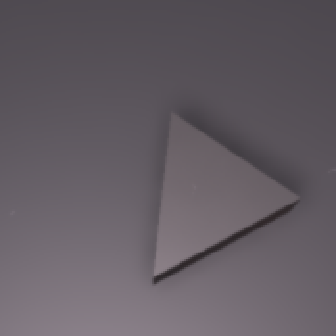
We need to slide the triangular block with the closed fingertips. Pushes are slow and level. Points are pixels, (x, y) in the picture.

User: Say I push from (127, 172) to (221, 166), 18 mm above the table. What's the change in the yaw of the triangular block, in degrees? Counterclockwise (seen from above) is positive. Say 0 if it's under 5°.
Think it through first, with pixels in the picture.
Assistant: In the picture, it goes mostly right.
The center of mass is at (206, 202).
The push's line passes above the center of mass.
Pushing right, above the center of mass, turns it clockwise.
Answer: -42
